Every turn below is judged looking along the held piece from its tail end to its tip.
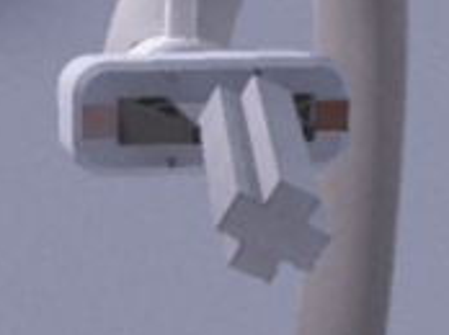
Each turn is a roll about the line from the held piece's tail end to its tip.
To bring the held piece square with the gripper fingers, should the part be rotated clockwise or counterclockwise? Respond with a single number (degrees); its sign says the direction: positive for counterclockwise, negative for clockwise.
-26
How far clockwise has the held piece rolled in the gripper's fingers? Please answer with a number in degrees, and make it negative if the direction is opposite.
-26
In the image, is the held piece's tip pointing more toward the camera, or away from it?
Toward
